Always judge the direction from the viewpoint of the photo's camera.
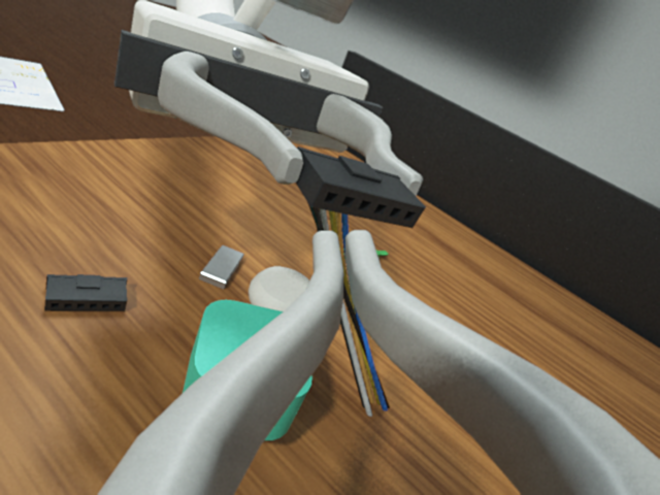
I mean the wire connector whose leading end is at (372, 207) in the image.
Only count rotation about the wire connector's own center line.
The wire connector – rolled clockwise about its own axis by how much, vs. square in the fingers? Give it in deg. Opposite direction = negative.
4

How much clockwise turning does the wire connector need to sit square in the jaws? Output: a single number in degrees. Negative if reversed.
-4
